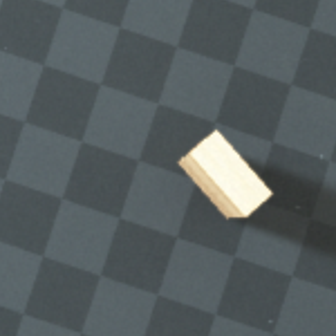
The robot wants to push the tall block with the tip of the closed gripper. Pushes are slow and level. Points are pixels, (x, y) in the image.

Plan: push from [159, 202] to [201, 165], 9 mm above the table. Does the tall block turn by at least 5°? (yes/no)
yes
